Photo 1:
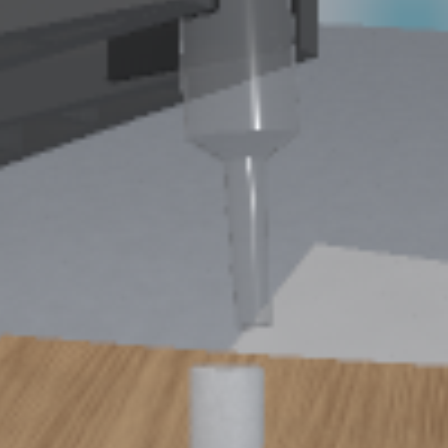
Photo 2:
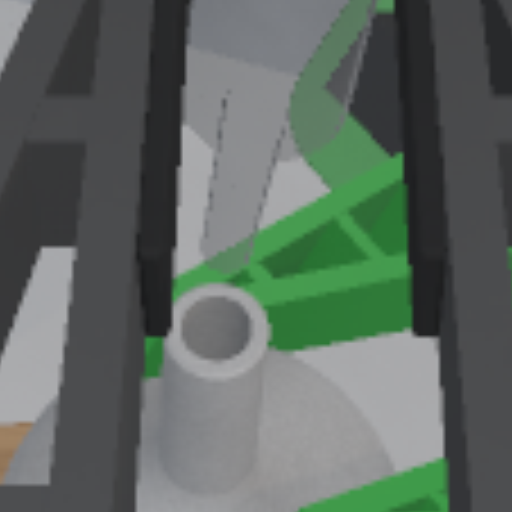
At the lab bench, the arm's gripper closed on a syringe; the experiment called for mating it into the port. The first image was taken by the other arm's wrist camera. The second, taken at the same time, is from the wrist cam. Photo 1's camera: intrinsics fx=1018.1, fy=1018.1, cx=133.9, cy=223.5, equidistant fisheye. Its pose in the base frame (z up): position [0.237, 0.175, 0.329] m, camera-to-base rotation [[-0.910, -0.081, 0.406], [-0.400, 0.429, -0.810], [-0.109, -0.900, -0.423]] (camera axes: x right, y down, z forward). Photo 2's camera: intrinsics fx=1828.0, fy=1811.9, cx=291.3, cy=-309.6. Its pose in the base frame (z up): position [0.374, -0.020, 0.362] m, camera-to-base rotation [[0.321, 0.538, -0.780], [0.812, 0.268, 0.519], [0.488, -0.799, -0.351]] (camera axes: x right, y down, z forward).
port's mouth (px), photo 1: (227, 366)
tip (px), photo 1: (253, 326)
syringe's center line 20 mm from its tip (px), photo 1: (244, 166)
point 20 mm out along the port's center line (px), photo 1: (226, 210)
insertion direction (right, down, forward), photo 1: [0.00, 1.00, -0.07]
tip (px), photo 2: (225, 251)
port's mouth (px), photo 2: (216, 328)
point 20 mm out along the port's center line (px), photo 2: (225, 196)
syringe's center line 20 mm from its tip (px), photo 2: (254, 114)
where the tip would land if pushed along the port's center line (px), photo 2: (223, 283)
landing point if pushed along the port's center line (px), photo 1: (253, 367)
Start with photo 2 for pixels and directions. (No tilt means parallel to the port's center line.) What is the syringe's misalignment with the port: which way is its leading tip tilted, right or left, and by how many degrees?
Left, 4.4 degrees
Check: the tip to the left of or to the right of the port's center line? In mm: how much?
0 mm
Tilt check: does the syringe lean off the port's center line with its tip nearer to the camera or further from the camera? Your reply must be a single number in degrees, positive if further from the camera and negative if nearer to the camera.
-0.2
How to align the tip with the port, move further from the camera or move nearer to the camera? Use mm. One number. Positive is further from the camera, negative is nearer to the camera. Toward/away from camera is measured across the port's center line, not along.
-4
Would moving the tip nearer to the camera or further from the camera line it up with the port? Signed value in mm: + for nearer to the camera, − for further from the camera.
4
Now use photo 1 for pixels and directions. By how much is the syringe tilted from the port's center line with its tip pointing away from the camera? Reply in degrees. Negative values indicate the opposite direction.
3.6
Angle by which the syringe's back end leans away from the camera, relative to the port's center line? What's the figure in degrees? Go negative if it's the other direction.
-3.6
